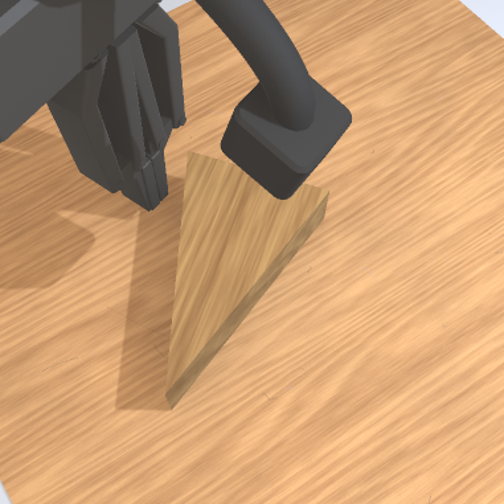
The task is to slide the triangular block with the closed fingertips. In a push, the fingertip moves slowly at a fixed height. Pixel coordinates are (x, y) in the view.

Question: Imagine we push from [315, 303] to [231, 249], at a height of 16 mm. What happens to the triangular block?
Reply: It slides along with almost no turn.
